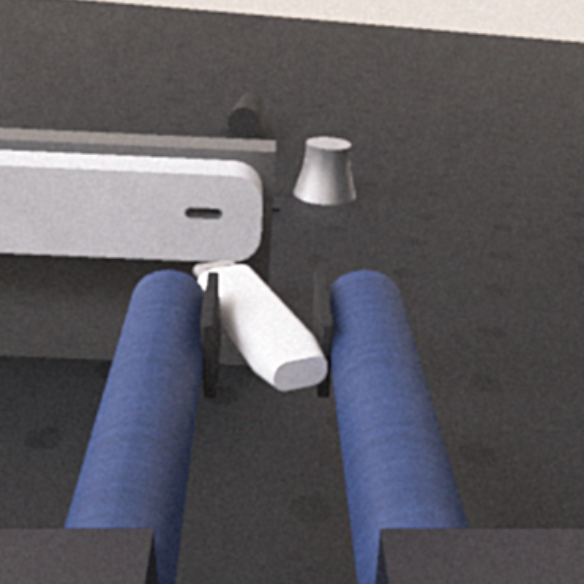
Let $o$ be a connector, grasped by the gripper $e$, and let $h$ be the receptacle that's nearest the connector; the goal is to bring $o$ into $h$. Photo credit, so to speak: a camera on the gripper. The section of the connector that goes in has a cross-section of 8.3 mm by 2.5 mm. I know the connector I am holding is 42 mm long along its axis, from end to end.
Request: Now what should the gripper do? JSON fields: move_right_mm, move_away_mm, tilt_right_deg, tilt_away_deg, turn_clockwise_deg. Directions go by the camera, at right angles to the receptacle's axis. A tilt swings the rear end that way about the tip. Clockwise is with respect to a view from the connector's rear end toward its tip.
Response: {"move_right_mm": -4.0, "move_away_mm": -0.6, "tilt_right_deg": -20, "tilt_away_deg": 5, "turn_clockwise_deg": 3}
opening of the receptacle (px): [203, 213]
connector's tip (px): [213, 267]
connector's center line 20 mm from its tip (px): [248, 310]
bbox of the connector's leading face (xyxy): [193, 259, 233, 275]
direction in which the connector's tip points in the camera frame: [-0.36, -0.33, 0.87]
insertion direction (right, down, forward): [0.00, -0.37, 0.93]
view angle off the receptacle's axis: 21°
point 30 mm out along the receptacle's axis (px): [192, 268]
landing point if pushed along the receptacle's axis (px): [220, 218]
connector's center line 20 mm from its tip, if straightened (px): [206, 316]
